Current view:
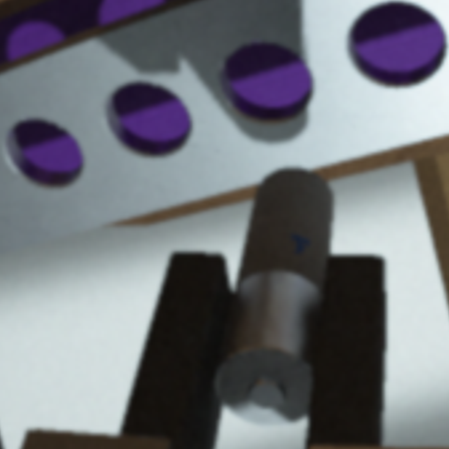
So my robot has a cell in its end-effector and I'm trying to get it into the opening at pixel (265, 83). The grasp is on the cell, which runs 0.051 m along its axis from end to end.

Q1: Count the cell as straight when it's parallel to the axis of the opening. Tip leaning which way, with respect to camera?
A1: Away from the camera.

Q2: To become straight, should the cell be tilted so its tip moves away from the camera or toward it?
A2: It should be tilted so its tip moves toward the camera.

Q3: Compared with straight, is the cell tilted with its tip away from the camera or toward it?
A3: It's tilted with its tip away from the camera.

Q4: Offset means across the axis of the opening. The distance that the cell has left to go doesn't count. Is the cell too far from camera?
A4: Yes

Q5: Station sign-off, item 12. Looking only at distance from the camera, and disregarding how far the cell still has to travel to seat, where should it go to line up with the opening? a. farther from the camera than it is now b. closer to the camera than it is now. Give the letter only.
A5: b

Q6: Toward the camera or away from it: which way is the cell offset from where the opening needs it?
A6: Away

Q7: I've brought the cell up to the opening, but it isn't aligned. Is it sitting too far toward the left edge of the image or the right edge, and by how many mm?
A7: The right edge, 9.8 mm

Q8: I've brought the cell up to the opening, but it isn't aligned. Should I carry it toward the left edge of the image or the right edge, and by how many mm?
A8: The left edge, 9.8 mm

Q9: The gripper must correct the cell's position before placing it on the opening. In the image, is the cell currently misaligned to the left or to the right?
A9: To the right
